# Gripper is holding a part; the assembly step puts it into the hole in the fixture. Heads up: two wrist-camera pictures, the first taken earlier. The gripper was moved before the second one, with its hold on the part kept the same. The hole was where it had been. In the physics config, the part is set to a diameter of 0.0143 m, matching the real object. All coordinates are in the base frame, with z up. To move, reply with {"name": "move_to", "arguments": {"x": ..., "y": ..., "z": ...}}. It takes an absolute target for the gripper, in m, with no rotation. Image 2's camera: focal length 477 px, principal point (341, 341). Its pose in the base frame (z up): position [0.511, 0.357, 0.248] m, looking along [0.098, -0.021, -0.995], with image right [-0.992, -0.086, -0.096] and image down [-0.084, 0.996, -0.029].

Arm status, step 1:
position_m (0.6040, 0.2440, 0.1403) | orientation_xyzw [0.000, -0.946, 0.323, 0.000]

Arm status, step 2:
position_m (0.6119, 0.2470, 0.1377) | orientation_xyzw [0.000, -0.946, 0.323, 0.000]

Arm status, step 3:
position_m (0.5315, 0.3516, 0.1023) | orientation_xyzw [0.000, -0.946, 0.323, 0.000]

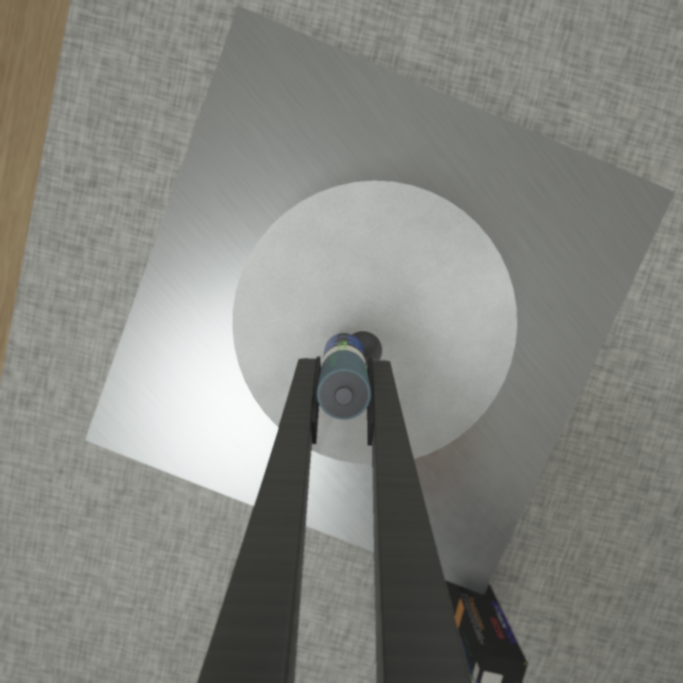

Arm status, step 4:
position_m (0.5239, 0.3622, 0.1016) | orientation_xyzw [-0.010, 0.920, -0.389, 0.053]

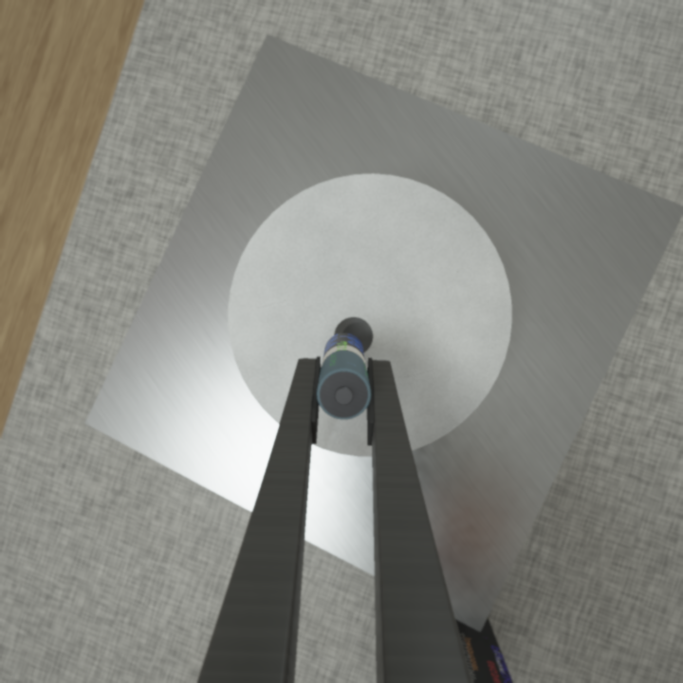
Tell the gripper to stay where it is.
{"name": "move_to", "arguments": {"x": 0.5239, "y": 0.3622, "z": 0.1016}}
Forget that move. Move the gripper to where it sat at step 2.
{"name": "move_to", "arguments": {"x": 0.6119, "y": 0.2470, "z": 0.1377}}
